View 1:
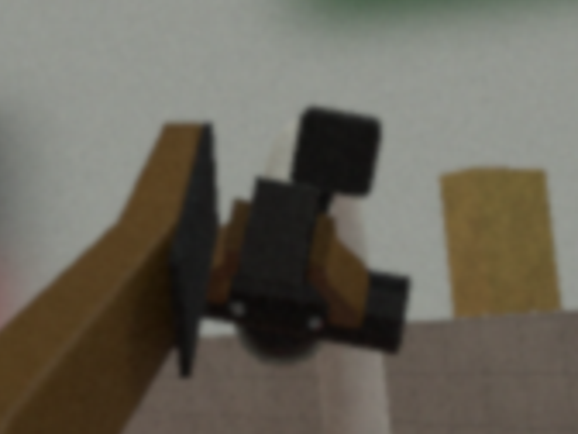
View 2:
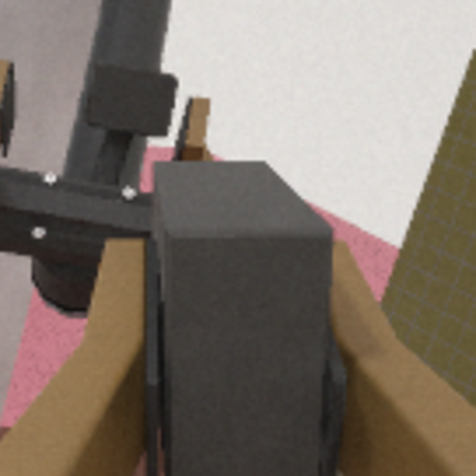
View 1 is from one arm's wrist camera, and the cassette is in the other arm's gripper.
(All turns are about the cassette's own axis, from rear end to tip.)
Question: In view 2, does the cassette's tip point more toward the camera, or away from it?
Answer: Away

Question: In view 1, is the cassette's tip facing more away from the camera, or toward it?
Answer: Toward
